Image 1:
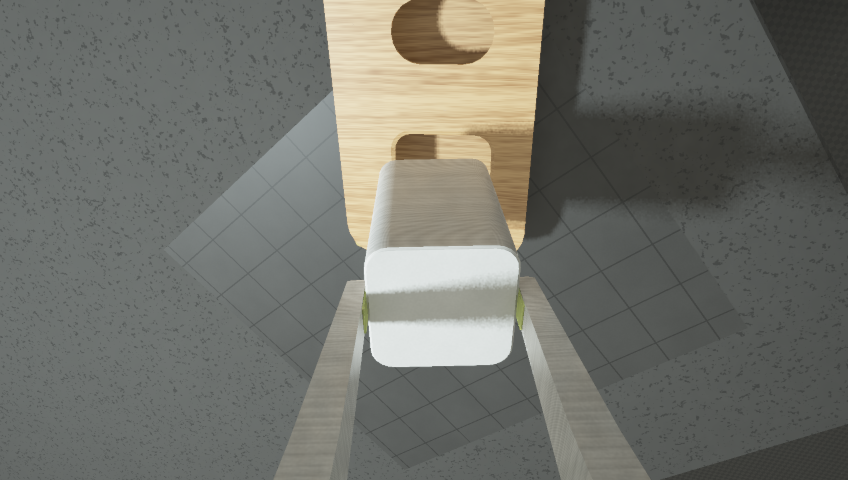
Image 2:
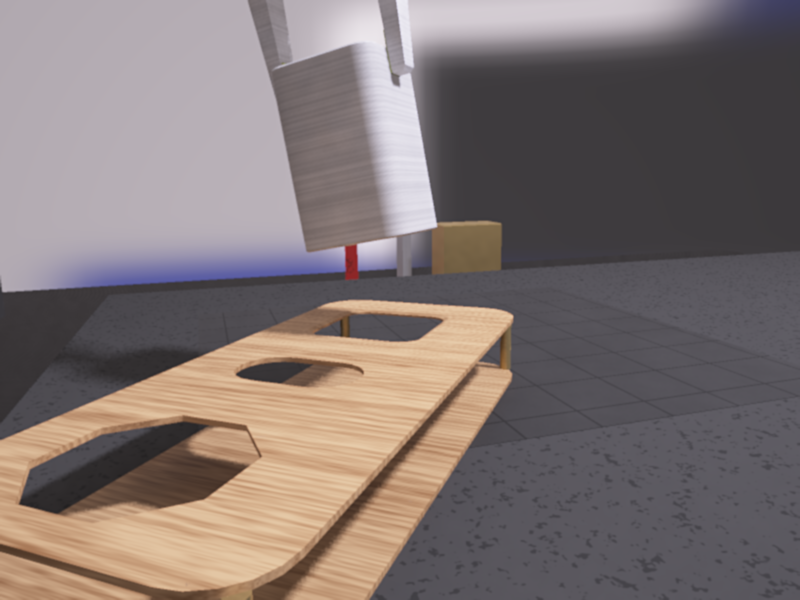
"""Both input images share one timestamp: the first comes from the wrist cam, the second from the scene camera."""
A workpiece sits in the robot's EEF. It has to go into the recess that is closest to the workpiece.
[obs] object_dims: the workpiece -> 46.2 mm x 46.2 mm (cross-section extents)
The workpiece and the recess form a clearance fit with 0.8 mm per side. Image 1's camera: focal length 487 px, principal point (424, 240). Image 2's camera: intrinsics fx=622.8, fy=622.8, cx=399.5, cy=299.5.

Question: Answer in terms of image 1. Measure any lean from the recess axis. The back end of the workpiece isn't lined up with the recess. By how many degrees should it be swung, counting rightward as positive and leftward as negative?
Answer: -10.4°
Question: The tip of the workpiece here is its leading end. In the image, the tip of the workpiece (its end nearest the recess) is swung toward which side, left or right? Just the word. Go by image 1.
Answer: left
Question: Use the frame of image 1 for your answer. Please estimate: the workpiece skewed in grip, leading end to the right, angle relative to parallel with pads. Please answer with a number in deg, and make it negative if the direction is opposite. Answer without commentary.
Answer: 0.0
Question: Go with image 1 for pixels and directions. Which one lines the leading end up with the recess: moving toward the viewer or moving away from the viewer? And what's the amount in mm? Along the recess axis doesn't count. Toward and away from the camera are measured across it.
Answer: 2.3 mm away
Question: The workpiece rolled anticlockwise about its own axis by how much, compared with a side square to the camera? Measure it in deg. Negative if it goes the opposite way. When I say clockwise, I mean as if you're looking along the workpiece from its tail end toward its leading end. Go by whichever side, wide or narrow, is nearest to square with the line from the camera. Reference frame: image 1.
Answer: -3.9
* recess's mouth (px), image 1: (442, 181)
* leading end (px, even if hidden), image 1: (433, 208)
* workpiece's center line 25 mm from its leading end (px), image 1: (436, 236)
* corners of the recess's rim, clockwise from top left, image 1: (393, 133), (491, 136), (487, 226), (398, 221)
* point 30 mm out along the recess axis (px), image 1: (433, 206)
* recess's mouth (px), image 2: (380, 323)
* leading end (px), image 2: (373, 240)
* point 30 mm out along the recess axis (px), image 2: (378, 256)
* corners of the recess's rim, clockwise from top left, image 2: (305, 332), (354, 309), (448, 316), (412, 342)
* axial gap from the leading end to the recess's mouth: 36.9 mm
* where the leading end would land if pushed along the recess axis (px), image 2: (375, 324)
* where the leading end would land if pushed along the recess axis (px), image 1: (444, 177)
